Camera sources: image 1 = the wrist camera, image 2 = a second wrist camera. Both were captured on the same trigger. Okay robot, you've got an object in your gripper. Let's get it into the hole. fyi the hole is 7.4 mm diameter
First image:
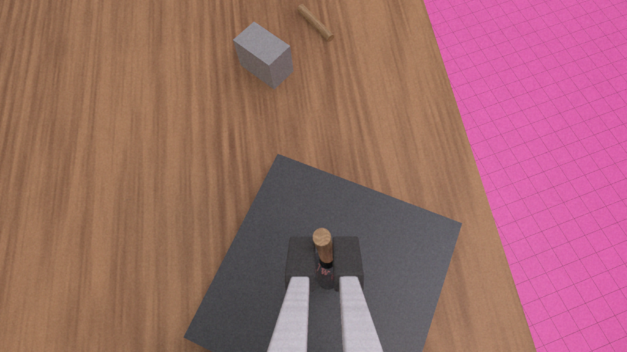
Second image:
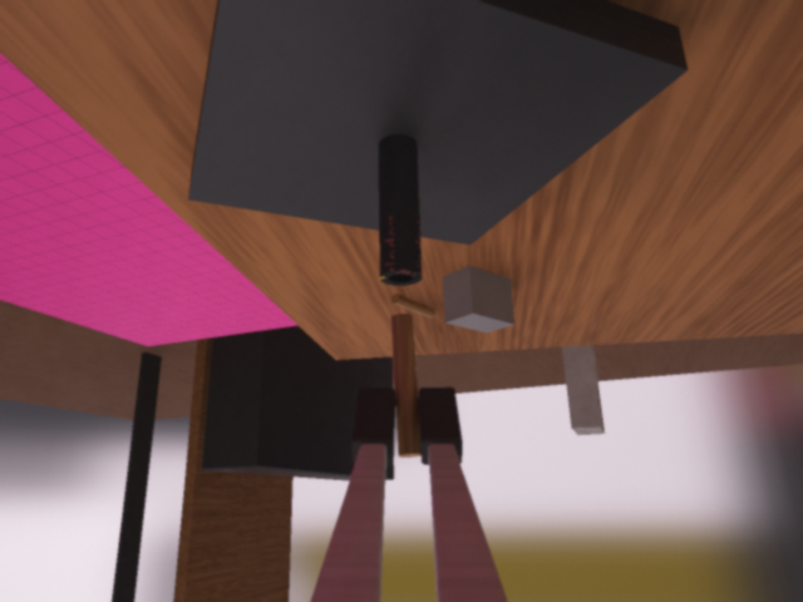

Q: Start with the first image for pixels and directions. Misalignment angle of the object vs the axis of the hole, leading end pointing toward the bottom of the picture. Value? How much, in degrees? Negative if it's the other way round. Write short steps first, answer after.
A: Leading end at [326, 255]
30 mm back along its center line: [323, 242]
If it were straight, that would be at [325, 237]
The difference has a component of 4.2 px toward the bottom of the picture
At about 2.61 px/mm, that's 4.2 / 2.61 = 1.6 mm
Its rear end leans asin(1.6 / 30) = 3° that way, so its leading end points toward the top of the picture
Answer: -3
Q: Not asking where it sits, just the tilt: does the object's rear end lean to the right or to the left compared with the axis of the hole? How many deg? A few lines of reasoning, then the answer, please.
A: Leading end at [326, 255]
30 mm back along its center line: [323, 242]
If it were straight, that would be at [325, 237]
The difference has a component of 2.7 px to the left
At about 2.68 px/mm, that's 2.7 / 2.68 = 1.0 mm
Its rear end leans asin(1.0 / 30) = 2° that way, so its leading end points to the right
Answer: Left, 2°
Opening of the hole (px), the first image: [327, 261]
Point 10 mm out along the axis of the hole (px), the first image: [326, 256]
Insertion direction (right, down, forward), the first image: [0.04, 0.39, 0.92]
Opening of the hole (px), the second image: [401, 278]
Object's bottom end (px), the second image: [401, 317]
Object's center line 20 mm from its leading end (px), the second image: [405, 384]
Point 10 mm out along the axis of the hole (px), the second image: [401, 310]
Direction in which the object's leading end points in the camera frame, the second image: [-0.05, -0.92, 0.38]
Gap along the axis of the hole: 12.2 mm
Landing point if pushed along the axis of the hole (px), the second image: [400, 278]
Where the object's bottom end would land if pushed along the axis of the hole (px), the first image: [327, 261]
